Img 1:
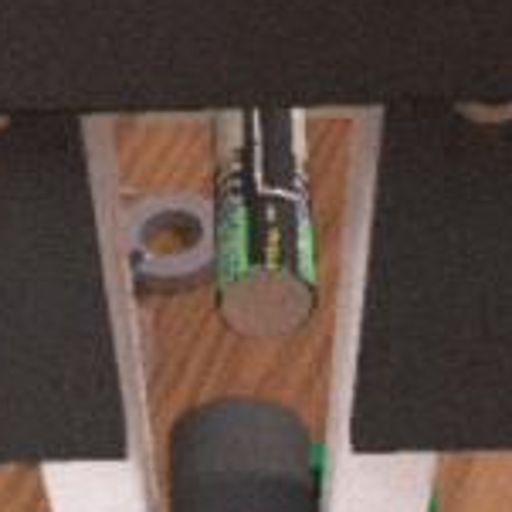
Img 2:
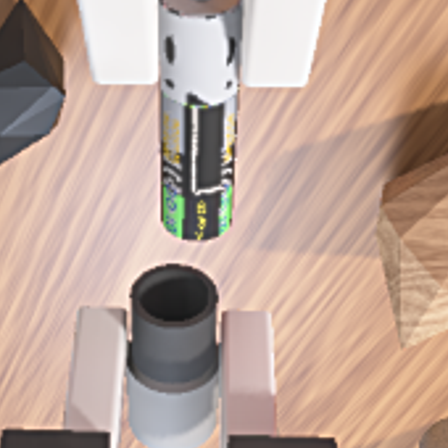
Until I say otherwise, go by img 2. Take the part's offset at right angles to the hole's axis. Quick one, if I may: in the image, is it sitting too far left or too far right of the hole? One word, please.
right
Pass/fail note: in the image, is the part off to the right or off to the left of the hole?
Off to the right
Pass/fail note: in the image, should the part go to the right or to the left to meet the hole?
To the left
